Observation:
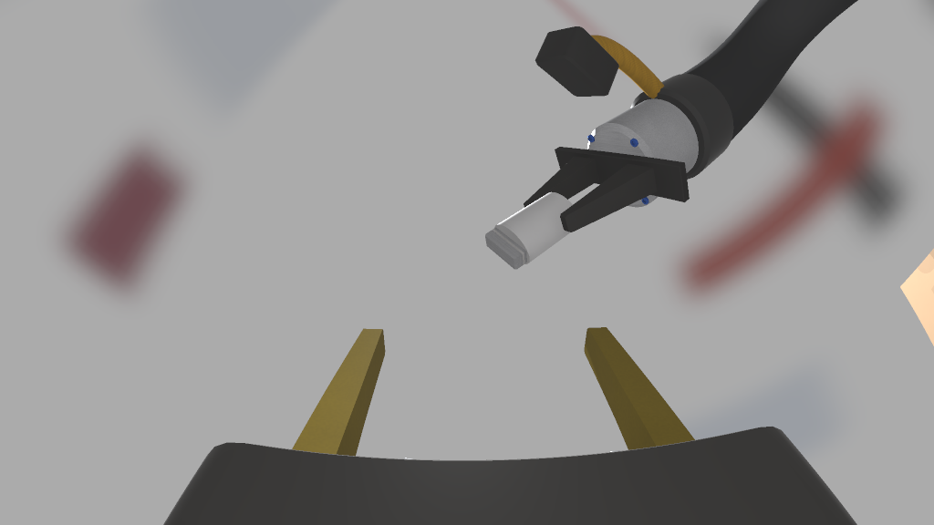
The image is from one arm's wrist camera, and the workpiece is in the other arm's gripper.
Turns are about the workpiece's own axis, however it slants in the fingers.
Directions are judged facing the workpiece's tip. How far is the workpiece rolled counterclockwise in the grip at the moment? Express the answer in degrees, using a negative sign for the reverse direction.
-20.3

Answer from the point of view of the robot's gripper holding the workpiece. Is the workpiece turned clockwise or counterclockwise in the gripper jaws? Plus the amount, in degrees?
counterclockwise, 20.3°

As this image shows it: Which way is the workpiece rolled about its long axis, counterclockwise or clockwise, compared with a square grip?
clockwise

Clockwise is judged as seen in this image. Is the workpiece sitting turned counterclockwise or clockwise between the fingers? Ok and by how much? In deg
clockwise, 20.3°
